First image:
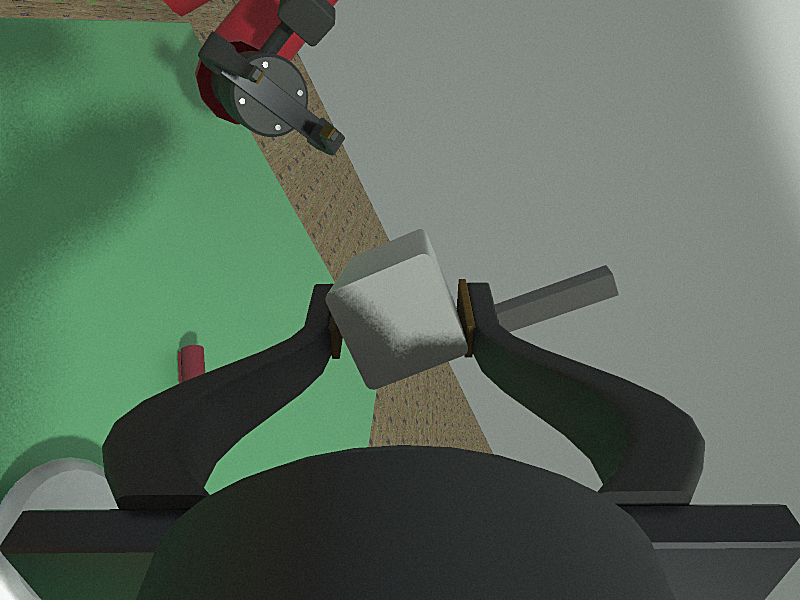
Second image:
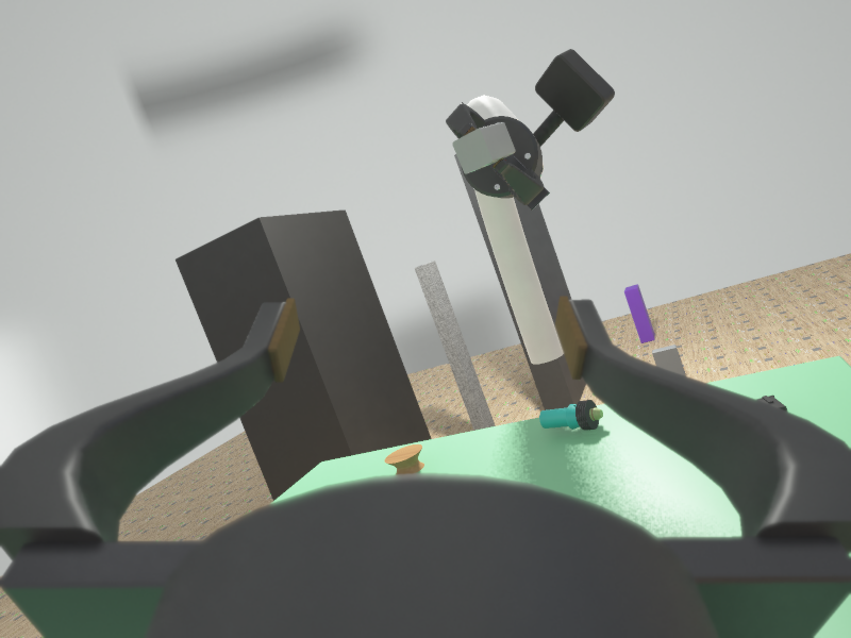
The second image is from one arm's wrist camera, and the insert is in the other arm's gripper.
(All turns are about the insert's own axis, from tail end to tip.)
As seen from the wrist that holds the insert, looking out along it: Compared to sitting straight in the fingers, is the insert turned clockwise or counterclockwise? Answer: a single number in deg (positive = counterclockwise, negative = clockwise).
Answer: 23
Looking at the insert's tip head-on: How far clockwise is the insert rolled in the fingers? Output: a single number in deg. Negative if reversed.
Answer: 23
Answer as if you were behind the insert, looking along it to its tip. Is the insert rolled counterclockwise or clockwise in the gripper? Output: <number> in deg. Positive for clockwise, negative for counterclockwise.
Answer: -23
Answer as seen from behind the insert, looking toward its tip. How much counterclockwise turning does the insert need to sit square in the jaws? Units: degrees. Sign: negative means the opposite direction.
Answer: -23
